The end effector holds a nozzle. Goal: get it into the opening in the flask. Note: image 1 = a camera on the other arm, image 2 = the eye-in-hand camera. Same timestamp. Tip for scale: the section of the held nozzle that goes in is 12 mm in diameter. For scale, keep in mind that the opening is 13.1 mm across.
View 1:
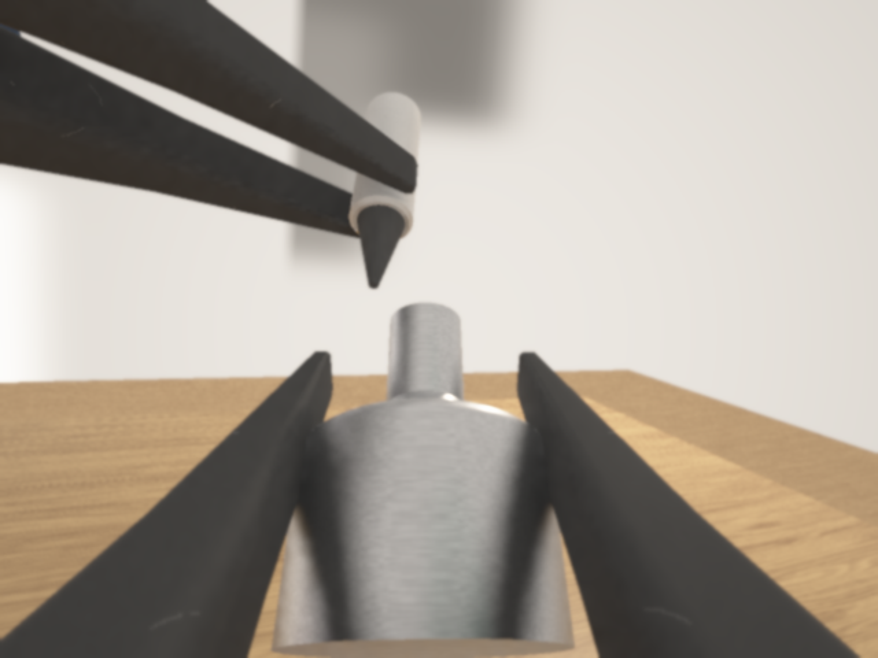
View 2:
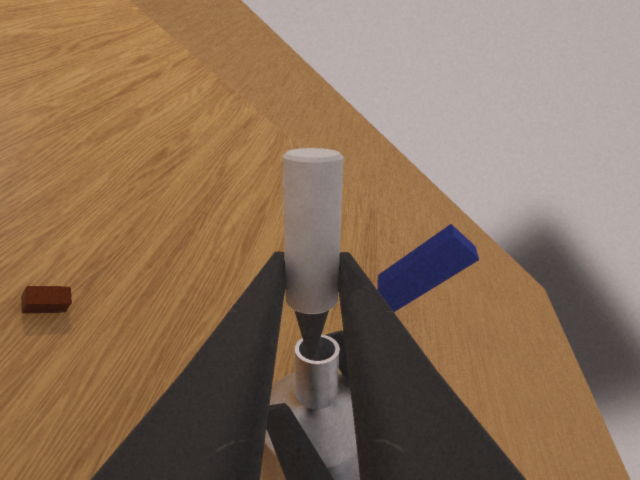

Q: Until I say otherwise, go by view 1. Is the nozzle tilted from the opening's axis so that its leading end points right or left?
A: Left

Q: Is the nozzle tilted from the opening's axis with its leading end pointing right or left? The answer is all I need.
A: Left

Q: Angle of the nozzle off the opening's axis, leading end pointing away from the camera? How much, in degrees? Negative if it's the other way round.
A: -1

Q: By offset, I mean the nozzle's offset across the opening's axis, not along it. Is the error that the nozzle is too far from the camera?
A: No

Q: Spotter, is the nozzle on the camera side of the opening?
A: Yes
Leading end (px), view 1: [373, 285]
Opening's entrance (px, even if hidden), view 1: [425, 323]
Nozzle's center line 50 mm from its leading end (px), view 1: [390, 146]
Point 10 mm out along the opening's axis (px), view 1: [425, 288]
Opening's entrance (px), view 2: [317, 348]
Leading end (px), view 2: [311, 355]
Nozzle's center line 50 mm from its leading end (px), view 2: [312, 205]
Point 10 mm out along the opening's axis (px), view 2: [317, 325]
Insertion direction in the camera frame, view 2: [-0.01, 0.91, 0.41]
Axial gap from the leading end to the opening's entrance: 7.3 mm
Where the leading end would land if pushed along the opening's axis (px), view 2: [311, 373]
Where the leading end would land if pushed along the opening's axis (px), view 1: [371, 312]

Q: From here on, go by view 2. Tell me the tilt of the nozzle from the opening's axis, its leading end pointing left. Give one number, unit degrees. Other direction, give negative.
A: 0
